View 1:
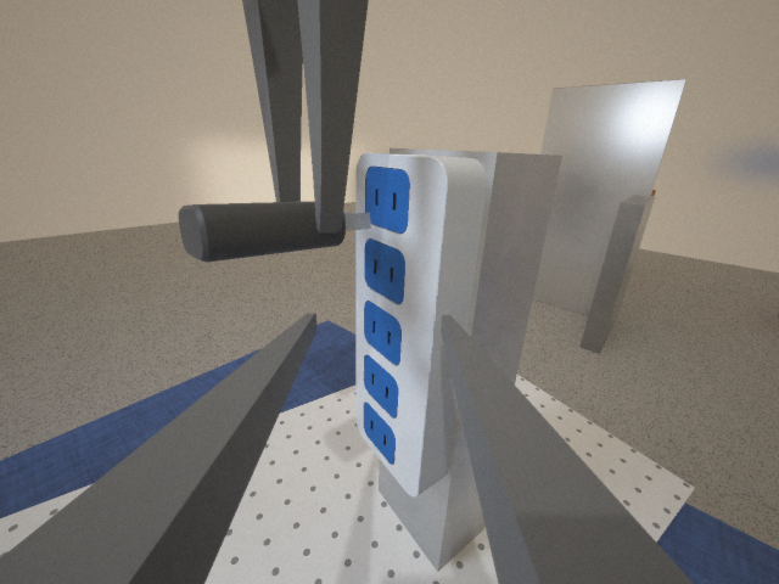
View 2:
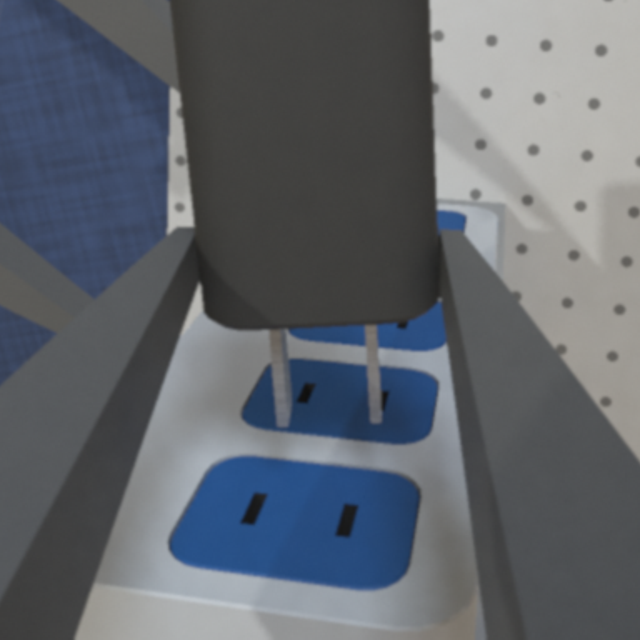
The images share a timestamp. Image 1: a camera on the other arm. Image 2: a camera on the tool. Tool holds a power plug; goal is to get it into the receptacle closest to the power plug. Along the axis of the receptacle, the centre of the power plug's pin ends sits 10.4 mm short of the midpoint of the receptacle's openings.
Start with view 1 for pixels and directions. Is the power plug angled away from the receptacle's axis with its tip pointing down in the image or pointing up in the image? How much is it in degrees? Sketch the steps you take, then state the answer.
Tip at x=360, y=220
50 mm back along its center line: x=230, y=229
If it were straight, that would be at x=228, y=233
The difference has a component of 3.3 px up in the image
At about 3.2 px/mm, that's 3.3 / 3.2 = 1.0 mm
Its tail end leans asin(1.0 / 50) = 1° that way, so its tip points down in the image
=> down, 1 deg

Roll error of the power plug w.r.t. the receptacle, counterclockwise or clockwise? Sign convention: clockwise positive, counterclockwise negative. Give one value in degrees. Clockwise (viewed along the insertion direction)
-9

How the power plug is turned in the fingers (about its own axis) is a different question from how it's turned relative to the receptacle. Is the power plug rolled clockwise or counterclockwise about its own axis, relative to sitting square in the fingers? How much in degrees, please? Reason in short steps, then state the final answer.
Across its tip, its midline runs from x=360, y=212 to x=361, y=228
Square in the fingers, that would run from x=360, y=212 to x=361, y=228
So it's rolled about 0°
=> 0 deg

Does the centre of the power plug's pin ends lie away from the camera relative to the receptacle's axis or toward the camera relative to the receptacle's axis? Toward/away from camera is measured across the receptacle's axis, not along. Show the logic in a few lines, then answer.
View 1: tip at x=360, y=220, receptacle at x=385, y=199
View 2: tip at x=330, y=414, receptacle at x=300, y=514
Let g be the gap along the axis, d the offset away from view 1's camera, and s the offset downward in view 1
s ≈ 7.6 mm
In view 1 it looks 10.6 mm out along the axis: 0.82 g + 0.57 d - 0.02 s = 10.6
In view 2 it looks 4.1 mm across the axis (right is positive): 1.0 d + 0.03 s = 4.1
Solving: g = 10.4 mm, d = 3.9 mm
=> away

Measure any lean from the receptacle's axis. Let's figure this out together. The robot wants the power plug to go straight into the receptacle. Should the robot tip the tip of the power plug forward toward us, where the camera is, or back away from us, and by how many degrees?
Forward toward us, 4 degrees.

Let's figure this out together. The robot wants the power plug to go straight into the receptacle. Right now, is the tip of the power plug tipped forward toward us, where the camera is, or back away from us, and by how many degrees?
Back away from us, 4 degrees.
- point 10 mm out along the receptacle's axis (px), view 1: x=364, y=200
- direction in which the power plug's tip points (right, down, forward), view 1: [0.75, -0.17, 0.63]
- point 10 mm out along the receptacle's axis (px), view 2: x=300, y=447
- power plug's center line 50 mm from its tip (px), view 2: x=305, y=59
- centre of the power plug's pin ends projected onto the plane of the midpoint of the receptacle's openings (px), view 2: x=329, y=479
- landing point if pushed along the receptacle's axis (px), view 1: x=381, y=218
